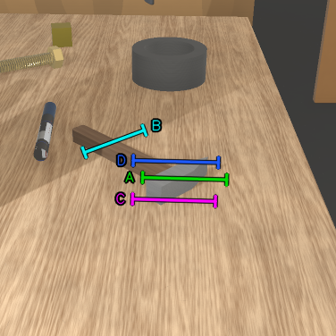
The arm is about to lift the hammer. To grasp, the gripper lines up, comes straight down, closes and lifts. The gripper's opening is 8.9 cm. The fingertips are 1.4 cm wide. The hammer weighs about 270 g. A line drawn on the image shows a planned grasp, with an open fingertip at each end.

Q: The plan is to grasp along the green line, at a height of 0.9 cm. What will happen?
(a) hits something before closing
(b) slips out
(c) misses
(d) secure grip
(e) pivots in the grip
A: d
